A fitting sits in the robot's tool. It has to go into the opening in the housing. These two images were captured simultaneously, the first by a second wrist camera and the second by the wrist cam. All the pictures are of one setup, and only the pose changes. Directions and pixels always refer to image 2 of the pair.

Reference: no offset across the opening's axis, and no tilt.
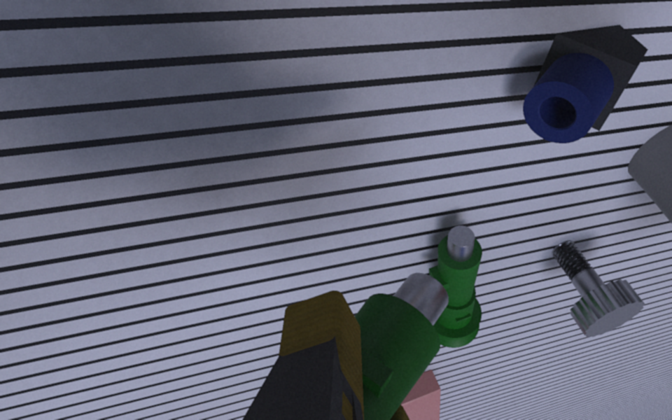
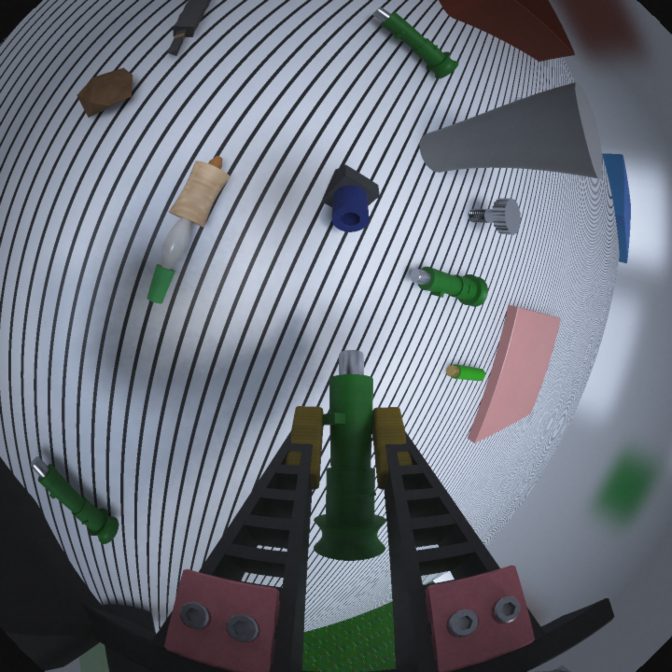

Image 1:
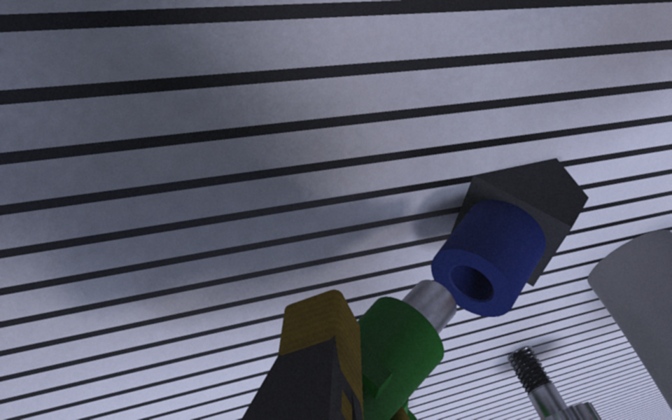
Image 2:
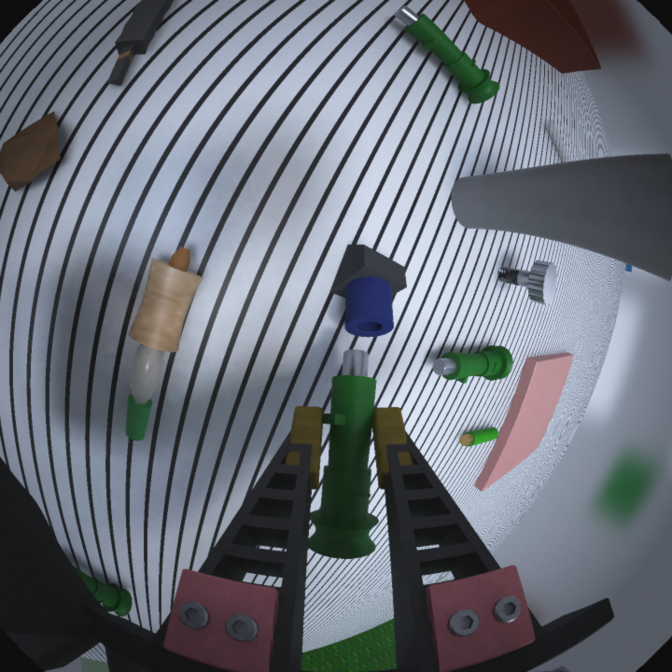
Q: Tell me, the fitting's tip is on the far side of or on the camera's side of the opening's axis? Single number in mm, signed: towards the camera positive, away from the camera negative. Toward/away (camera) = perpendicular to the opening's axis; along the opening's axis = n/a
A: -0.1

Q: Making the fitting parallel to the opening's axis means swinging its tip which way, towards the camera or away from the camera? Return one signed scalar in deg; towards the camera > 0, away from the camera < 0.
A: -4

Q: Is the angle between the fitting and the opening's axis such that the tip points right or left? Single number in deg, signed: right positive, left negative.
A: 4
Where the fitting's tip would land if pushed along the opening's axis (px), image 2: (355, 328)
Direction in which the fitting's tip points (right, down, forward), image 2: [0.08, -0.94, 0.32]

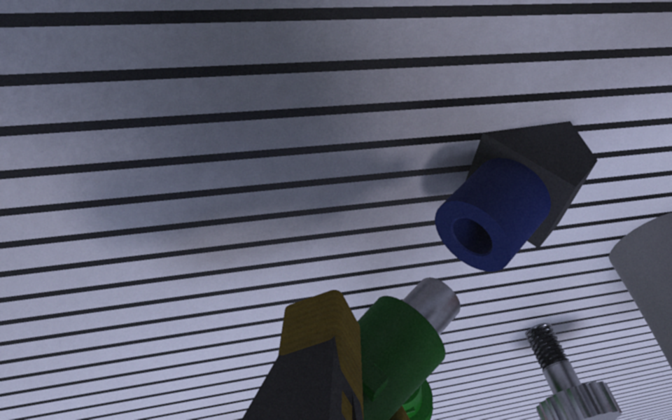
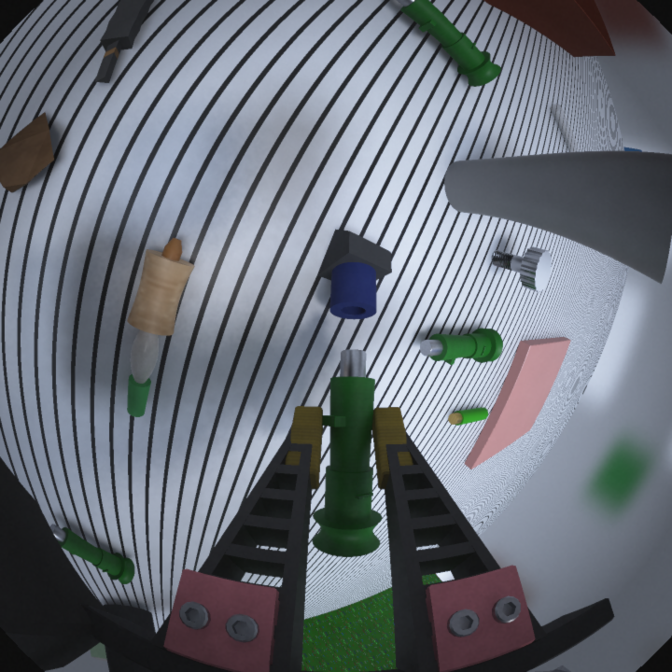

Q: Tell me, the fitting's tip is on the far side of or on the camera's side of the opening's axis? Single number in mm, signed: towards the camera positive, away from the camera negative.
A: 3.8

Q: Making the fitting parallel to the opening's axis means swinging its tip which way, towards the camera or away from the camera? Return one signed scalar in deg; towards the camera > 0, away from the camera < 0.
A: -1

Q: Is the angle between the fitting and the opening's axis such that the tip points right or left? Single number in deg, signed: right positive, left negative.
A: 0
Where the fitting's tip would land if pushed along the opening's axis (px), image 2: (354, 307)
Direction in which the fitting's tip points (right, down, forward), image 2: [0.04, -0.96, 0.26]

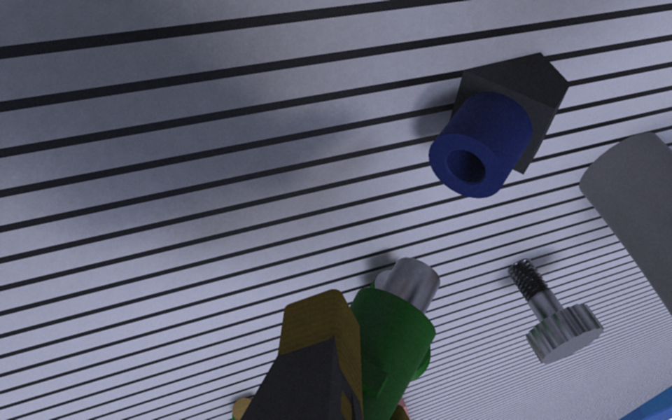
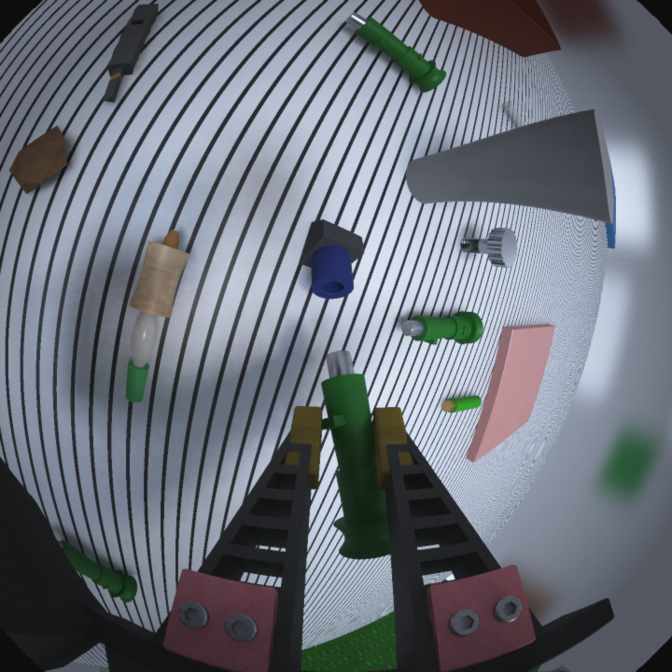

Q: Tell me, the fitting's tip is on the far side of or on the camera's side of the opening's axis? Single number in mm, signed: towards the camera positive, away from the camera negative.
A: 5.1

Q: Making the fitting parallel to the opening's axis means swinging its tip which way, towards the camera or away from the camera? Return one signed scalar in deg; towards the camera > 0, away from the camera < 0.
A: 0

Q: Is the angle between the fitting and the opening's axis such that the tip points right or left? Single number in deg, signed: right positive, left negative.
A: -6
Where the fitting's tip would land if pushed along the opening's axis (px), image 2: (333, 280)
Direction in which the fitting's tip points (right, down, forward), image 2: [-0.17, -0.91, 0.37]

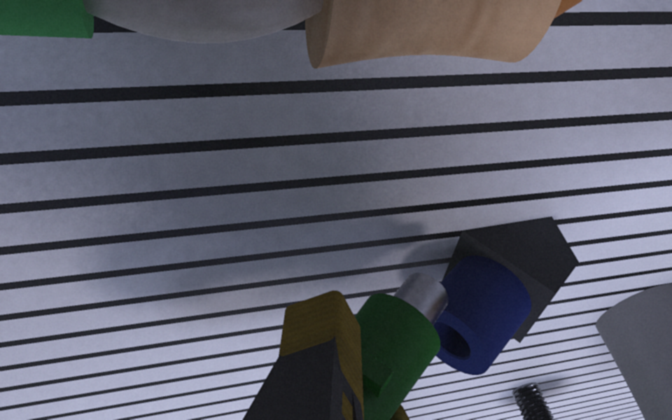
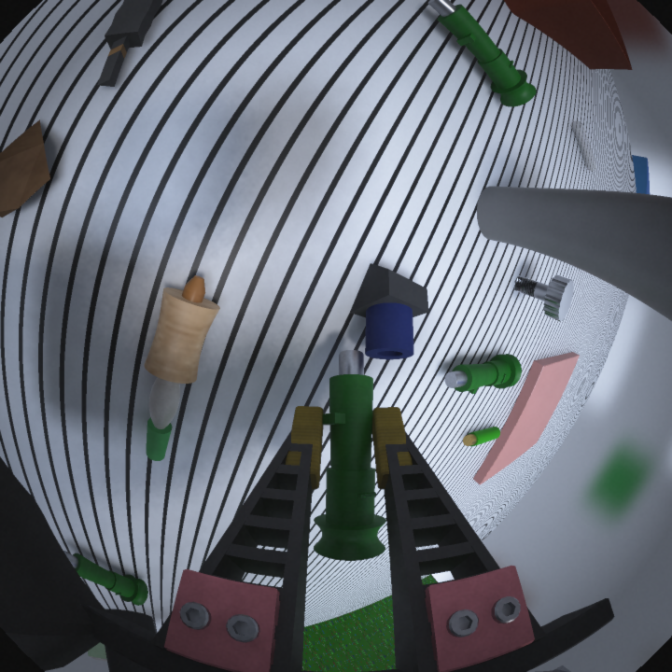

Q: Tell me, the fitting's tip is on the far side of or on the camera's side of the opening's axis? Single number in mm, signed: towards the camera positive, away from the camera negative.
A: 1.8

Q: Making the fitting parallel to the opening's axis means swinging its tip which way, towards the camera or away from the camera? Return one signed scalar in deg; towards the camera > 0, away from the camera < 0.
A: 5

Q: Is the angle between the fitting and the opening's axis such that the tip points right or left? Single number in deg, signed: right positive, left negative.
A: -3
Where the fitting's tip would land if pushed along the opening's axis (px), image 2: (351, 352)
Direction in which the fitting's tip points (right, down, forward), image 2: [0.01, -0.92, 0.39]

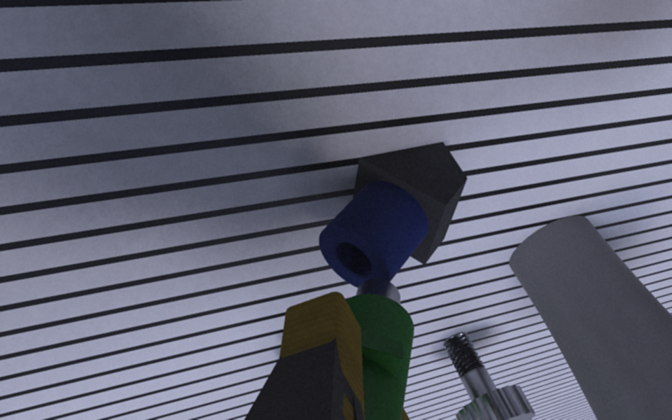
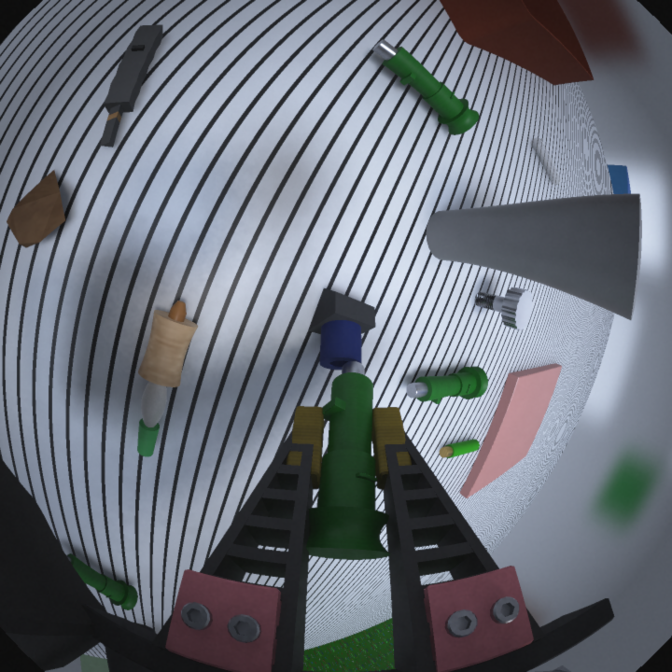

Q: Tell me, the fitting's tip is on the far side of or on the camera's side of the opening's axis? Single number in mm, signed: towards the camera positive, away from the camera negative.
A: 6.7

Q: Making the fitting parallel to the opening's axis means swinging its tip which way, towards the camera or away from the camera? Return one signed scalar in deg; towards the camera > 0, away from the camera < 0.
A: 29

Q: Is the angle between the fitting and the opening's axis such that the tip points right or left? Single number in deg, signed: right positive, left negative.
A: 2
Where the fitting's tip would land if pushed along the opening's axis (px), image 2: (353, 358)
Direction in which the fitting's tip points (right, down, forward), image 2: [0.06, -0.61, 0.79]
